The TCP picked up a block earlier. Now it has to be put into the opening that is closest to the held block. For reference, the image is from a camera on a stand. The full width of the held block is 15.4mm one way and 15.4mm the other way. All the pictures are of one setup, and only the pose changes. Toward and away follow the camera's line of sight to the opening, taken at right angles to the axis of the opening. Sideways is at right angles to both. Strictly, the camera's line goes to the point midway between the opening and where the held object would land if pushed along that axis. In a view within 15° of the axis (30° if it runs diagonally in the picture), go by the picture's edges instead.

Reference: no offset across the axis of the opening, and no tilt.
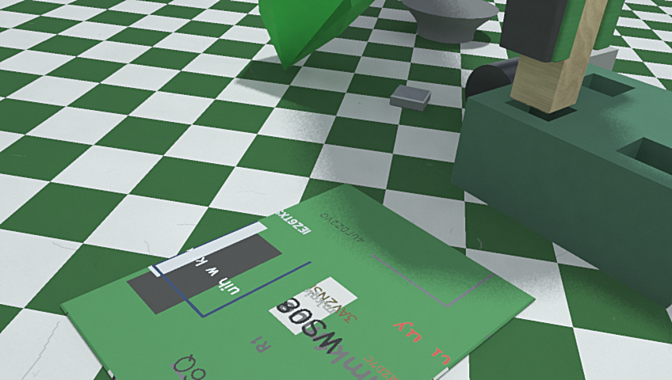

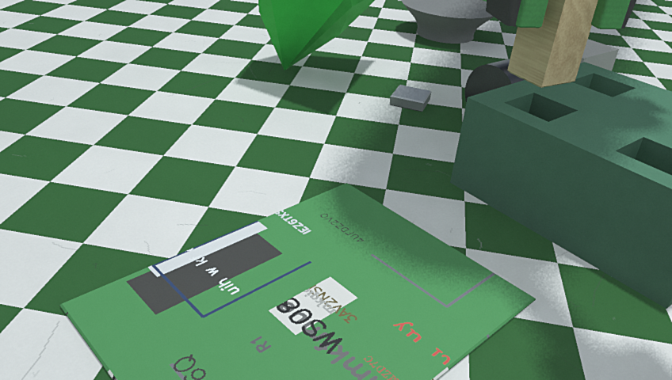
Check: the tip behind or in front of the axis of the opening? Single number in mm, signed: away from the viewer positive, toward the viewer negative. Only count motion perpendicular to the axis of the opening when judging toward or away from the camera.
1.8
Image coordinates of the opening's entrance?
(540,106)
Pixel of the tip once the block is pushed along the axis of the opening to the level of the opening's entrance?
(533,103)
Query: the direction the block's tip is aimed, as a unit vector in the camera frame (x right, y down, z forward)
[-0.07, 0.85, 0.53]
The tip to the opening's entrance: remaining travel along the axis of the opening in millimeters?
9.2 mm

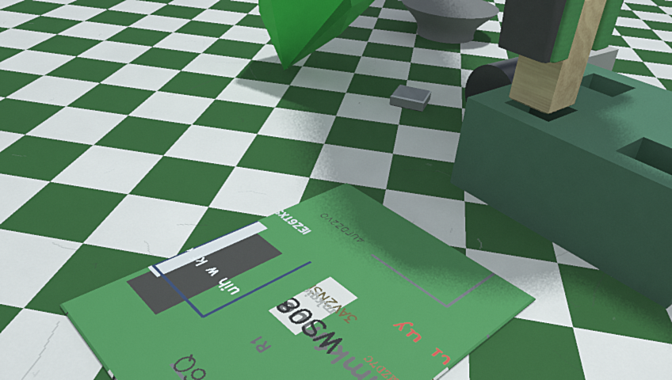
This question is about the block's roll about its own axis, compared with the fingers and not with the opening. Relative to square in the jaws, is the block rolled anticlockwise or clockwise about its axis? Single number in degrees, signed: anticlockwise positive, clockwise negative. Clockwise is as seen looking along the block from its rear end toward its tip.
0
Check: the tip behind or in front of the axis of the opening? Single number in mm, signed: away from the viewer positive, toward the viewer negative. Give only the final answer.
0.1
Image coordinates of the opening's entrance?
(540,106)
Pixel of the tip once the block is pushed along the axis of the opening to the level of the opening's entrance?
(539,106)
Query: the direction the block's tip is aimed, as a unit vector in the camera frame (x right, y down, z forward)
[-0.07, 0.85, 0.53]
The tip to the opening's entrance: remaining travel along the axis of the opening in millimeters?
1.4 mm

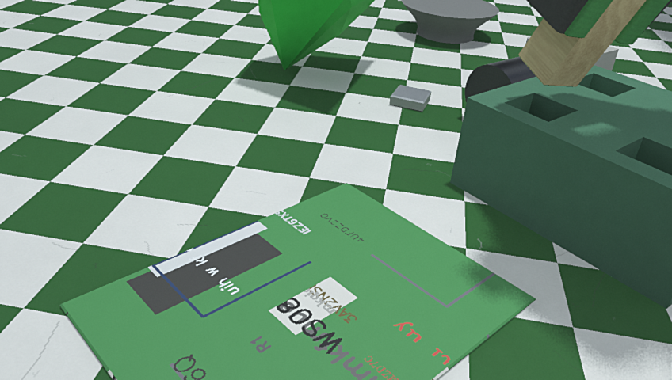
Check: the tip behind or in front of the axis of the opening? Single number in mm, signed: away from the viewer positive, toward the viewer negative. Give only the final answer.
2.7
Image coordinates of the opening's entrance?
(540,106)
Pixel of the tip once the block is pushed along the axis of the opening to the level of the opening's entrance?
(537,102)
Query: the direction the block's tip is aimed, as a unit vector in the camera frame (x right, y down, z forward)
[-0.36, 0.66, 0.66]
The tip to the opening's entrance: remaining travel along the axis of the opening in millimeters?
11.0 mm

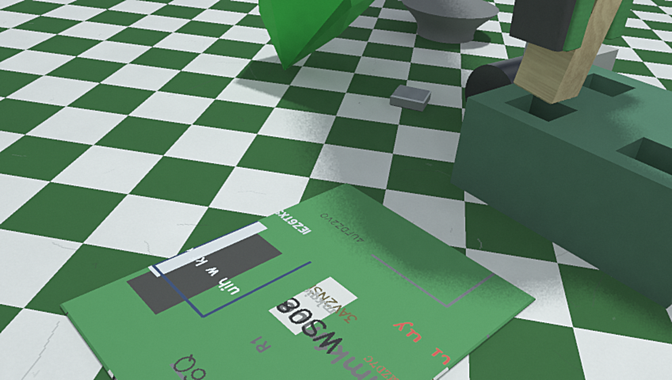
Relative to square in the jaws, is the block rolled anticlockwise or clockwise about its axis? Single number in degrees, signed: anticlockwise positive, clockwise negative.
0
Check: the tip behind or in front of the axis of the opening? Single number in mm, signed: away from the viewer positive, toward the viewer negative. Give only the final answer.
-0.2
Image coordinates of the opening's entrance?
(540,106)
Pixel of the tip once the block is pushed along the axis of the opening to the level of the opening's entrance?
(540,106)
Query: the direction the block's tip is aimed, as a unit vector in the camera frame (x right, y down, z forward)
[-0.18, 0.80, 0.57]
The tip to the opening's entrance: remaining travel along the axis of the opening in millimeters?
5.6 mm

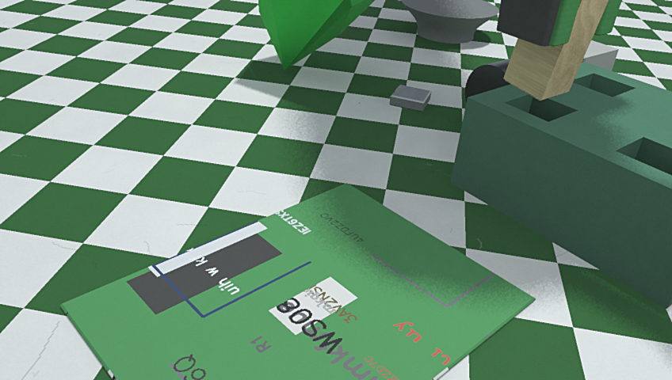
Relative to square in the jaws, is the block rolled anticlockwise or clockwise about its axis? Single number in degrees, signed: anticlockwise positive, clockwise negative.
0
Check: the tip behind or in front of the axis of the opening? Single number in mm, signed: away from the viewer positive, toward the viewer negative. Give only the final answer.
-2.8
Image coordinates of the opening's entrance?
(540,106)
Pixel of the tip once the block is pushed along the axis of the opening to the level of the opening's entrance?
(529,107)
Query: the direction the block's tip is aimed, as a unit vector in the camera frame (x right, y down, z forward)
[-0.15, 0.79, 0.60]
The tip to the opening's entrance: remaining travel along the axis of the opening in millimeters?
7.3 mm

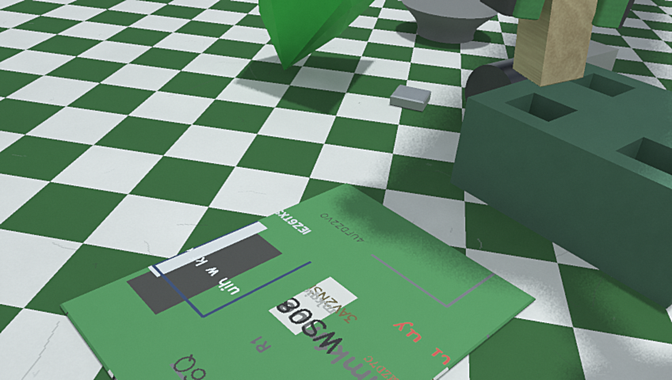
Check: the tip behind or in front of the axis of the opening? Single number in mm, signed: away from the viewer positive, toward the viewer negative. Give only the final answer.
-3.4
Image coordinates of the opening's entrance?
(540,106)
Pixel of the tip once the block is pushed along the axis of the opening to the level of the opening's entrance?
(537,109)
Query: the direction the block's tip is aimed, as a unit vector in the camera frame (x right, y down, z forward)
[0.07, 0.82, 0.57]
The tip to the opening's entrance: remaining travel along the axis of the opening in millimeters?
12.2 mm

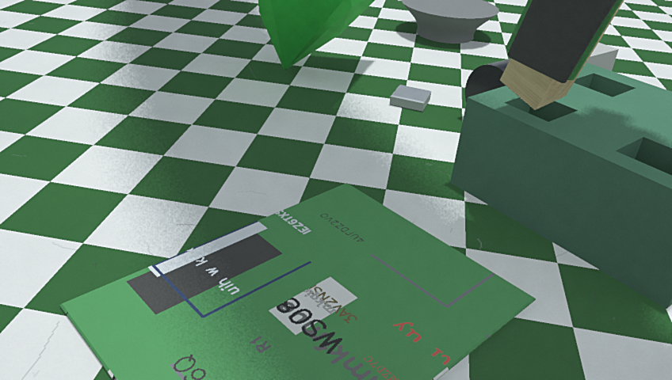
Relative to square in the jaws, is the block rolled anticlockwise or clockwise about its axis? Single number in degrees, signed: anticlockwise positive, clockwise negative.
-22
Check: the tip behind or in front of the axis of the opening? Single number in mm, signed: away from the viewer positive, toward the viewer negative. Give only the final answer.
-8.3
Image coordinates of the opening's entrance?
(540,106)
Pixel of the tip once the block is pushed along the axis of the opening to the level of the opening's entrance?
(525,112)
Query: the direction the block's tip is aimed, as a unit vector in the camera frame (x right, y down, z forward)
[-0.17, 0.64, 0.75]
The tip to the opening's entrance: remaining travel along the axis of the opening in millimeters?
8.1 mm
